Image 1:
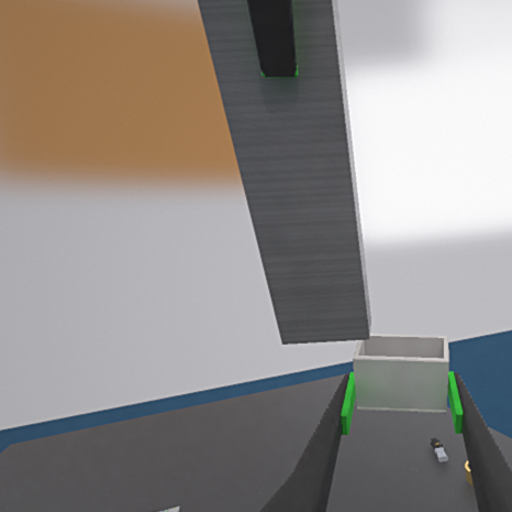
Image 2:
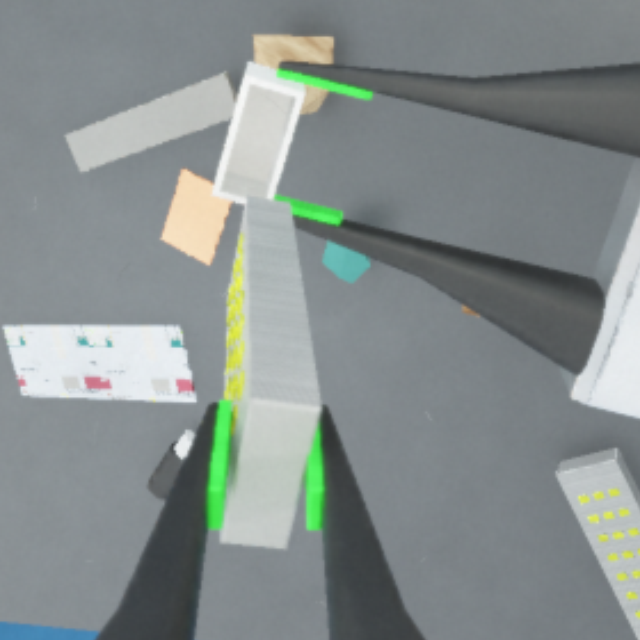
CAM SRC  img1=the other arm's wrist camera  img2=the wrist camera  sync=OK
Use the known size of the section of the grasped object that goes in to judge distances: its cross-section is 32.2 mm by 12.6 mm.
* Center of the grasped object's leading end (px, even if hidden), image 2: [258, 249]
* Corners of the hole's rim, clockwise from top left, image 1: [363, 335], [443, 337], [444, 358], [358, 355]
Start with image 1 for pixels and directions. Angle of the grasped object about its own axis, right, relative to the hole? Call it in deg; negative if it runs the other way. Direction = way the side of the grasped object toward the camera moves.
5
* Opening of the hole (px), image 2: [257, 145]
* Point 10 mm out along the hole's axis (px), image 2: [256, 153]
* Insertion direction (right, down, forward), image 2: [-0.04, -0.35, 0.94]
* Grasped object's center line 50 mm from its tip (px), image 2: [262, 330]
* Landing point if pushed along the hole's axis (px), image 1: [331, 356]
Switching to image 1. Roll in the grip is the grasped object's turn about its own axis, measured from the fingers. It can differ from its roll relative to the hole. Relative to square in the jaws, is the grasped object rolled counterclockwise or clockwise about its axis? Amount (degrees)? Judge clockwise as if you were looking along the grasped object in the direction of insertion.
Clockwise, 9°
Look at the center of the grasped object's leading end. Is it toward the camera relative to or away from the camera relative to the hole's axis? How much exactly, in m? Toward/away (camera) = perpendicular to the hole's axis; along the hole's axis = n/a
Toward, 0.0031 m
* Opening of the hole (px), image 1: [402, 346]
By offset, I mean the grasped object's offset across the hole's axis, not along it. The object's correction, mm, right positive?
28.4 mm
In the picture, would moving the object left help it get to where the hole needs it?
No
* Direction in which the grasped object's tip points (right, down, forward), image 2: [-0.08, -0.40, 0.91]
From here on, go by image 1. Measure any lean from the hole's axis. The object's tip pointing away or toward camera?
away
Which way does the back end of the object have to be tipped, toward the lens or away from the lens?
Away from the lens
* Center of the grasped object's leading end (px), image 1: [328, 333]
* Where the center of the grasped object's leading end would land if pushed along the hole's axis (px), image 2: [259, 236]
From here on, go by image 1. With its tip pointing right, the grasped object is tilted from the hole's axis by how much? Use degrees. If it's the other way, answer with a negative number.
3
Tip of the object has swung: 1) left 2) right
2
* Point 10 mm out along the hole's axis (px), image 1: [402, 325]
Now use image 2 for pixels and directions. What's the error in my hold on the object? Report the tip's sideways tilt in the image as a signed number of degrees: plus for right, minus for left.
-3°
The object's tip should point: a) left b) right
b
